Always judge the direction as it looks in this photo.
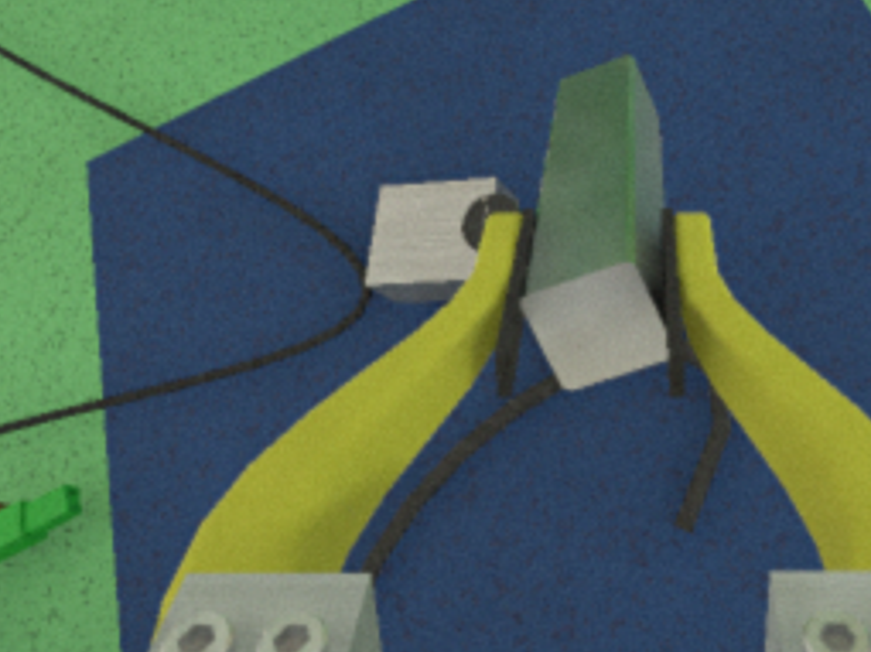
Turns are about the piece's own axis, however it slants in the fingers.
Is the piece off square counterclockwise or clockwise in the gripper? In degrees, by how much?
counterclockwise, 21.3°
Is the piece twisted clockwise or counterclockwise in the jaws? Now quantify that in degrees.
counterclockwise, 21.3°
